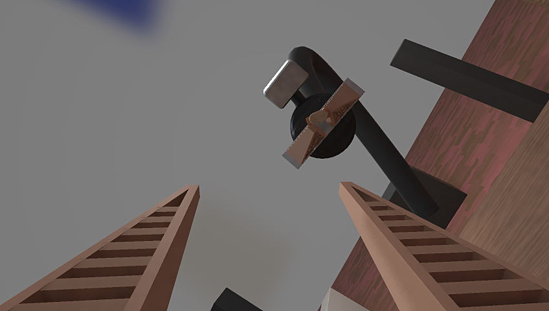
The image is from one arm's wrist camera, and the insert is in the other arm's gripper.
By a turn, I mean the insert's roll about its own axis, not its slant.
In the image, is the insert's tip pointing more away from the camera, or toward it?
Toward

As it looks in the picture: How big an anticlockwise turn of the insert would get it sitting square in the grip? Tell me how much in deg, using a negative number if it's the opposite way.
26.9

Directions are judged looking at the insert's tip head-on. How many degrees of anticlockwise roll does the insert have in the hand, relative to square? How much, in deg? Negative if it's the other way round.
-26.9
